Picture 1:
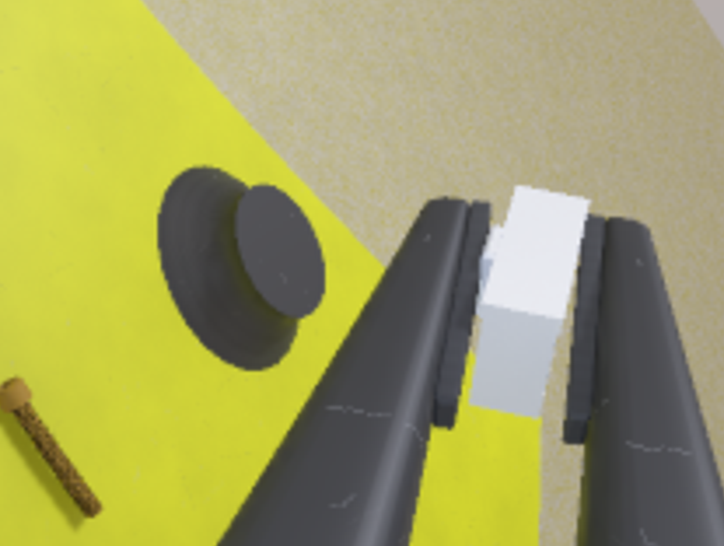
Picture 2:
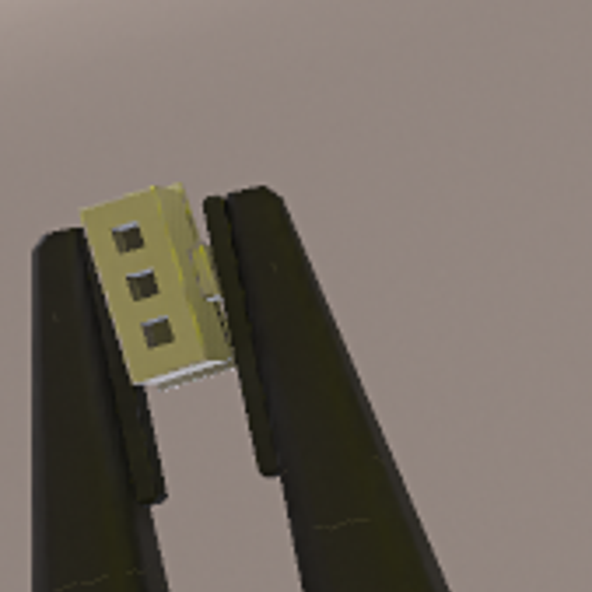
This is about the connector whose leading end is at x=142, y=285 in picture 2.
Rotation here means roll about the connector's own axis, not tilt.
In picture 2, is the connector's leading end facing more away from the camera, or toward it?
toward

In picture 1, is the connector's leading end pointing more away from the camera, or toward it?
away

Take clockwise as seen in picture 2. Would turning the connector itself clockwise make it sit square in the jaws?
yes
